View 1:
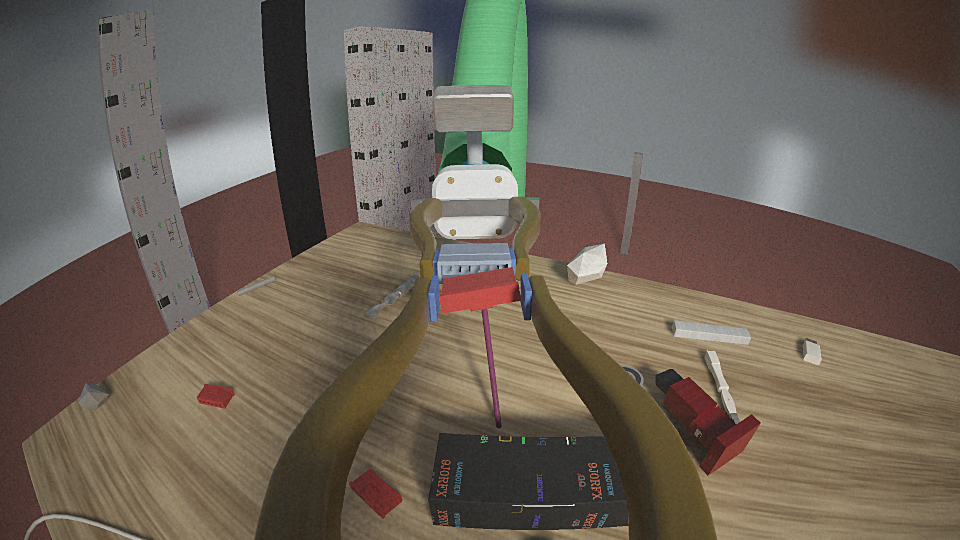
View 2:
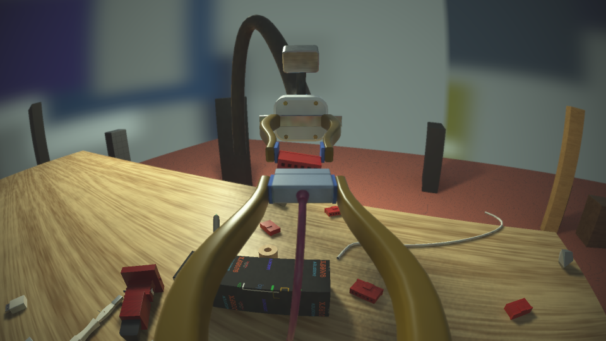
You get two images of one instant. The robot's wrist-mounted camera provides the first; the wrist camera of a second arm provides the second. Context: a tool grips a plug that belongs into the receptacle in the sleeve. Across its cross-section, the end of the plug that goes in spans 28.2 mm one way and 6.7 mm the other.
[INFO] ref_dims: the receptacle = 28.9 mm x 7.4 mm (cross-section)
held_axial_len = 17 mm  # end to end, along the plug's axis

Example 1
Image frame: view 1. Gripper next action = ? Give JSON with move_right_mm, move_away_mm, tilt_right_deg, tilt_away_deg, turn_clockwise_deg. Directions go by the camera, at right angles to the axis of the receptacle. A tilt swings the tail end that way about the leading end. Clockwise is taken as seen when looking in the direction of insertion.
{"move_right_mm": -2.1, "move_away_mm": 1.7, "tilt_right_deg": 0, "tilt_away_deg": 0, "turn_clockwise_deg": 9}
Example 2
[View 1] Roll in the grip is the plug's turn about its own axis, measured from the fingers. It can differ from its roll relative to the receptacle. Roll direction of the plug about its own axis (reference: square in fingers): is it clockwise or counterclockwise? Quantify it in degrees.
Counterclockwise, 9.1°
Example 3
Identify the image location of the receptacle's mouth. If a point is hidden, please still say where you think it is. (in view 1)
(474, 272)
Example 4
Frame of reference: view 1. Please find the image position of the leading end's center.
(479, 279)
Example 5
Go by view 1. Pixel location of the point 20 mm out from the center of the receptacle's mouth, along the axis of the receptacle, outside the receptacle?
(474, 293)
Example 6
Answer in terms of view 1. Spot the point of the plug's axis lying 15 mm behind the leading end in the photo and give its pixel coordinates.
(479, 296)
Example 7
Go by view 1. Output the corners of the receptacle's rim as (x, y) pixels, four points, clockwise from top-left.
(440, 265), (507, 264), (507, 279), (441, 281)
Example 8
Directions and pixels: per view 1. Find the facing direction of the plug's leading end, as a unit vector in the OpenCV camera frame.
[-0.01, -0.40, 0.92]
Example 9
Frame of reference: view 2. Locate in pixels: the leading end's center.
(299, 167)
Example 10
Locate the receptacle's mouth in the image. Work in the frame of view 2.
(302, 176)
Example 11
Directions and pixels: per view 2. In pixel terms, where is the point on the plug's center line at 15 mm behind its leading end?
(299, 158)
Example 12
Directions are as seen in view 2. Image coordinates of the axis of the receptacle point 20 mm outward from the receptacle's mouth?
(302, 164)
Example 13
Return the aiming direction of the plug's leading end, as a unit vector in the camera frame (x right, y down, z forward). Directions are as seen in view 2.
[0.00, 0.40, -0.92]
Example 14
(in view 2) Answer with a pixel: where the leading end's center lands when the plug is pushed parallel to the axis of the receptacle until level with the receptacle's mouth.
(299, 174)
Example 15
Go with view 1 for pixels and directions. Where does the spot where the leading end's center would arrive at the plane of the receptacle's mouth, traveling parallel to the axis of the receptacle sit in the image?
(479, 269)
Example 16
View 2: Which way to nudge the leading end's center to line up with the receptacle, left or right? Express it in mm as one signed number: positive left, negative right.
-2.2
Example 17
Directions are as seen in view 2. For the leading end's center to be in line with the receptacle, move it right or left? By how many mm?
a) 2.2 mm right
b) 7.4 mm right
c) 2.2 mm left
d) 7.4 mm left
a
